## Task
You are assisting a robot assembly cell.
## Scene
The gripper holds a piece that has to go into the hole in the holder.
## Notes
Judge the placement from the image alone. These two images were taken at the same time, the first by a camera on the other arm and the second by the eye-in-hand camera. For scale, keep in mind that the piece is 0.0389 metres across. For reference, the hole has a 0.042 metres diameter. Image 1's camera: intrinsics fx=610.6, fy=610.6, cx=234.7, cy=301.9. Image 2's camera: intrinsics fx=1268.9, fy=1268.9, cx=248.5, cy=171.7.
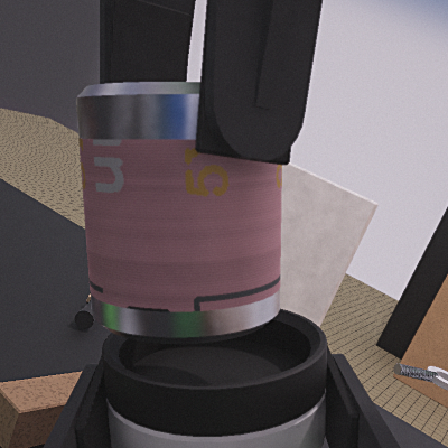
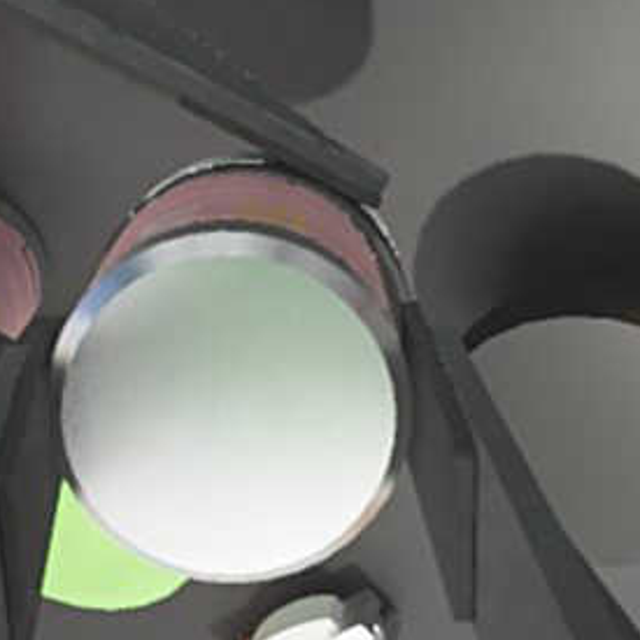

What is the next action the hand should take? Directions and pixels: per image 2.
Swing the piece's rear end 2° up in the image, pivoting on its leading end. Move the piece 7 mm down in the image. Then slide it straight in.
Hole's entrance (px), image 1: (214,337)
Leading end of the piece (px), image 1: (187,315)
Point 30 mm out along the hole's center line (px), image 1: (209,200)
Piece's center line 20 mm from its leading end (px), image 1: (184,220)
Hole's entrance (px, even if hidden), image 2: (246,336)
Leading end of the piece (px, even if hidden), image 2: (243,302)
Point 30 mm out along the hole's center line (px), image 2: (233,399)
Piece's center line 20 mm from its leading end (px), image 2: (237,345)
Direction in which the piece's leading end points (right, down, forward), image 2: [0.03, -0.16, 0.99]
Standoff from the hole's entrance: 6 mm
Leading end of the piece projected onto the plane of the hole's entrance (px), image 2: (245,292)
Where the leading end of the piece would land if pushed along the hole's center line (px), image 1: (188,343)
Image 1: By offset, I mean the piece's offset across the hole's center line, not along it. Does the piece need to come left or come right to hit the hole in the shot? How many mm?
Right, 6 mm
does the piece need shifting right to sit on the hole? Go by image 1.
yes
